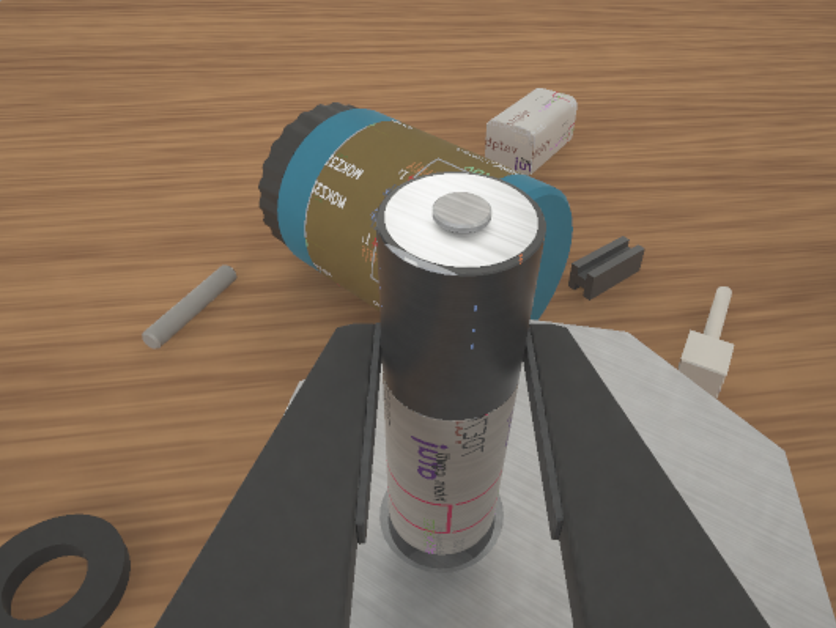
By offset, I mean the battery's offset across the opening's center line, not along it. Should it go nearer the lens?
No

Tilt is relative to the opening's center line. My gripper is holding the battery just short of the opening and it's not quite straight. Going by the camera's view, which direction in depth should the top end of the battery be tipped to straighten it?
Away from the camera

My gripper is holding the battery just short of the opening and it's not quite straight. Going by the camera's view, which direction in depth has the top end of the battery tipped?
Toward the camera

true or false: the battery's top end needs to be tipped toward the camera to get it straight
false
